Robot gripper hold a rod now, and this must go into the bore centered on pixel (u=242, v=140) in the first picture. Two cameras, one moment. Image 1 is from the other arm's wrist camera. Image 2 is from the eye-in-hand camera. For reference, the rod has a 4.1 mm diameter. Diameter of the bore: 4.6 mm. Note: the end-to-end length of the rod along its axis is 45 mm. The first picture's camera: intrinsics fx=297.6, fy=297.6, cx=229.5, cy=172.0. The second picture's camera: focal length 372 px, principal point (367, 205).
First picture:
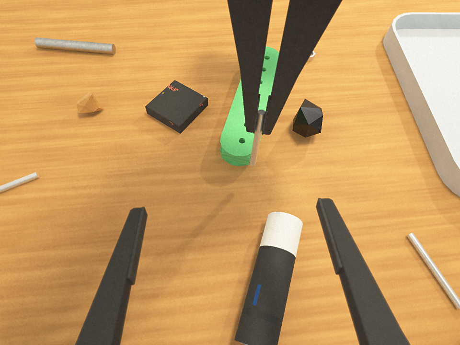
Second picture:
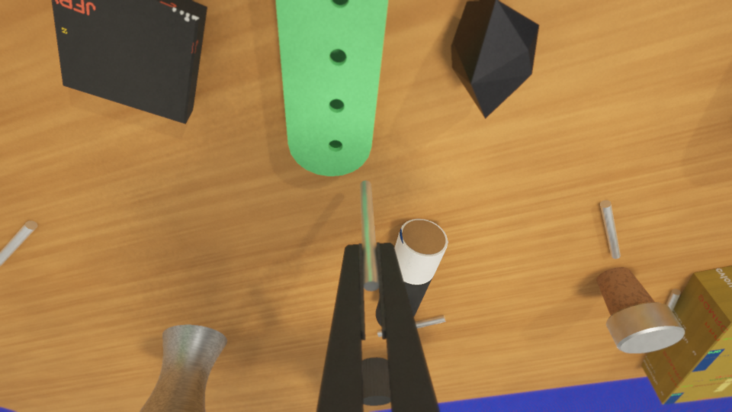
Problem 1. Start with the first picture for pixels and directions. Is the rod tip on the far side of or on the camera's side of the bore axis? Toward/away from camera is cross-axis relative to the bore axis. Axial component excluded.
camera's side

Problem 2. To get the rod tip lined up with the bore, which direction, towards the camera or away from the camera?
away

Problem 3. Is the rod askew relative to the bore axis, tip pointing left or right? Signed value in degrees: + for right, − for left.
0

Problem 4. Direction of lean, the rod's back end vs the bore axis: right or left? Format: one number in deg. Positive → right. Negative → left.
0

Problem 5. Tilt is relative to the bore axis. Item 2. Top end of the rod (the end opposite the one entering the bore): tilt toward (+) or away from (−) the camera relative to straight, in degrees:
-7°

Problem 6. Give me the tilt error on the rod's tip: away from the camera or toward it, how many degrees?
Toward the camera, 7°
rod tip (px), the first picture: (252, 163)
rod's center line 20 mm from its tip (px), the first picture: (256, 143)
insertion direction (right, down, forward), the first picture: [-0.02, 0.49, 0.87]
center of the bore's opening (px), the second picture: (335, 145)
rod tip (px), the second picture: (365, 185)
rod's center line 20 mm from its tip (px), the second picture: (367, 222)
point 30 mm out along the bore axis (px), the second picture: (332, 215)
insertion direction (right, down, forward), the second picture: [-0.04, -0.72, 0.69]
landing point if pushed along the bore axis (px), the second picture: (365, 184)
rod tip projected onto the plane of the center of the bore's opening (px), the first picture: (252, 164)
